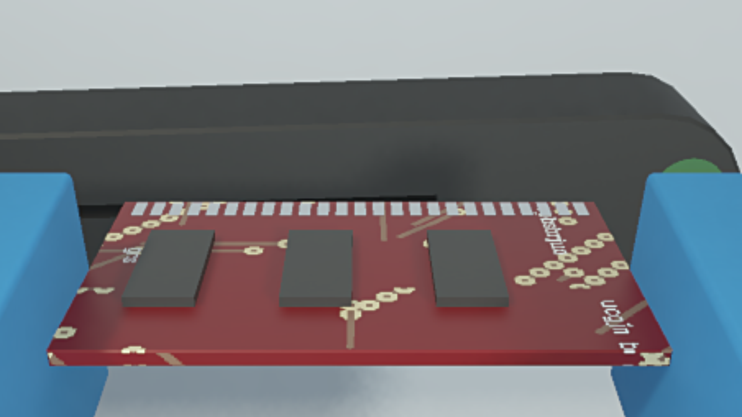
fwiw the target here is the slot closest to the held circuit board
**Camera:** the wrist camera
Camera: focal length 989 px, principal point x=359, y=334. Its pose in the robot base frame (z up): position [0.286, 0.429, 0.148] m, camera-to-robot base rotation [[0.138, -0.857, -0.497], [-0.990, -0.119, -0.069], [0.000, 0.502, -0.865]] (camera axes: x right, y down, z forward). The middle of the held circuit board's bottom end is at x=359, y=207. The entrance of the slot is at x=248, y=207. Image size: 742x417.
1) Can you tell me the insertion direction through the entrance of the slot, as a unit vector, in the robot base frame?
[0.00, 0.00, -1.00]

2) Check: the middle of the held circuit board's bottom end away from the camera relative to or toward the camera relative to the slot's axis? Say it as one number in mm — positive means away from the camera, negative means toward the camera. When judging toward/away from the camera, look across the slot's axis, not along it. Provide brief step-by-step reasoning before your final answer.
Leading end at x=359, y=207, slot at x=248, y=207
Gap along the axis ≈ 24.8 mm
Pushed straight in, it lands at x=359, y=135
Its miss has a component of 87.9 px toward the camera
Scale that way ≈ 6.97 px/mm
Offset = 87.9 / 6.97 = 12.6 mm
=> -12.6

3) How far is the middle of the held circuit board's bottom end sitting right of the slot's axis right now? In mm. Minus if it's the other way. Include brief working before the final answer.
Leading end at x=359, y=207, slot at x=248, y=207
Gap along the axis ≈ 24.8 mm
Pushed straight in, it lands at x=359, y=135
Its miss has a component of 100.3 px right
Scale that way ≈ 7.4 px/mm
Offset = 100.3 / 7.4 = 13.6 mm
=> 13.6

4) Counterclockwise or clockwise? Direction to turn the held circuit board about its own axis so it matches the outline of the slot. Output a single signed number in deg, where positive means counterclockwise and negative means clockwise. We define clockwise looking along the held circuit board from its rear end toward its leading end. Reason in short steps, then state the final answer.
Across its leading end, its midline runs from x=132, y=207 to x=586, y=207
Matched to the slot, that would run from x=132, y=214 to x=587, y=201
So it's rolled about 2° clockwise
=> 2

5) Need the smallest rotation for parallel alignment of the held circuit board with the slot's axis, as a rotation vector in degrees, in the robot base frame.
[0, 0, 0]

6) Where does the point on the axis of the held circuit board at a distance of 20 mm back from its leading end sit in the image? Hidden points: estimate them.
x=359, y=291

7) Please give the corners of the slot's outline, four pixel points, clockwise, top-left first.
x=61, y=206, x=435, y=194, x=435, y=208, x=63, y=219

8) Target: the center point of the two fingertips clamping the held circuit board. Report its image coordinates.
x=359, y=282

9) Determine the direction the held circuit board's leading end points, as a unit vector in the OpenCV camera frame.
[0.00, -0.50, 0.87]
